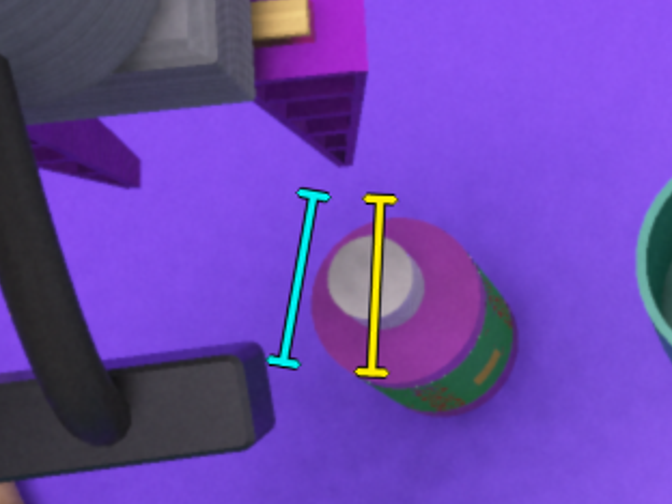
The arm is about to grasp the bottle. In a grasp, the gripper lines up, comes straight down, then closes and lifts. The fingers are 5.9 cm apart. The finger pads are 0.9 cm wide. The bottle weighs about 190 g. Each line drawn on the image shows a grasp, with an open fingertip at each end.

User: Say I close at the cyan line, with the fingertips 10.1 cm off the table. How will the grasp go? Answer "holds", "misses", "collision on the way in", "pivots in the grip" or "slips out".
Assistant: misses
